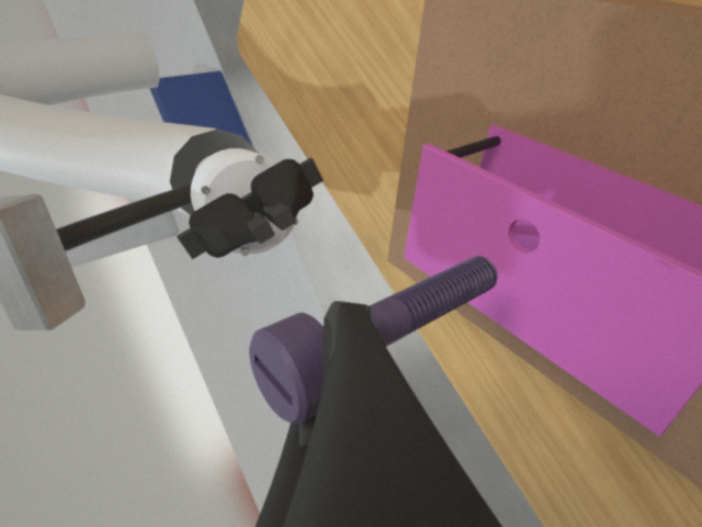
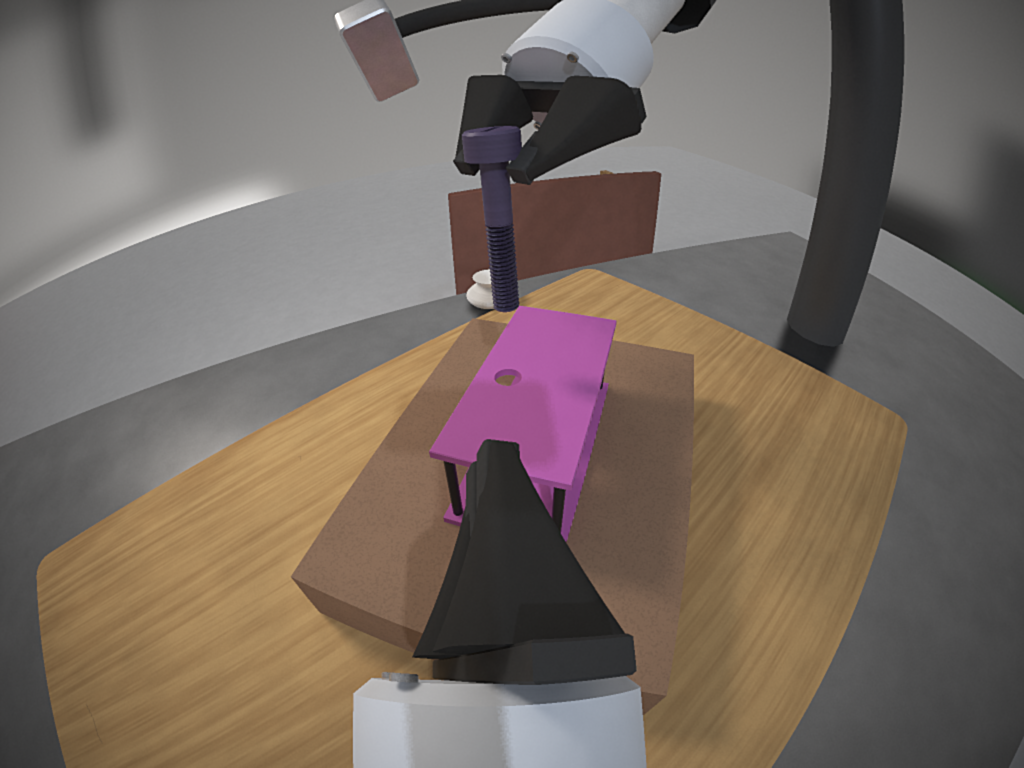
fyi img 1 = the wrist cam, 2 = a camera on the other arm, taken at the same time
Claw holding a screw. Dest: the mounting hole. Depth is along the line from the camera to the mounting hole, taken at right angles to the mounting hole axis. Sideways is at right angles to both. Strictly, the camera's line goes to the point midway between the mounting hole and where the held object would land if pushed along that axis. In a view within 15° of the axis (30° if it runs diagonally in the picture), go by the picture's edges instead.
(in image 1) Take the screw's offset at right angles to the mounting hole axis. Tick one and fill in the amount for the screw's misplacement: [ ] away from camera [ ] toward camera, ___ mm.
Toward camera, 5.9 mm

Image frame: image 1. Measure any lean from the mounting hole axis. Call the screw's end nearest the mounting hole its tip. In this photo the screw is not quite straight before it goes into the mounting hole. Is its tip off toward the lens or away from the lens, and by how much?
Away from the lens, 3°

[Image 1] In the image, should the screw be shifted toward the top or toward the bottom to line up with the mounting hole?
Toward the top

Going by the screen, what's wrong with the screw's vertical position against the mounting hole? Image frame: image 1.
It's low

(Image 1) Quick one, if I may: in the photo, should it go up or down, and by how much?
Up, 4.4 mm
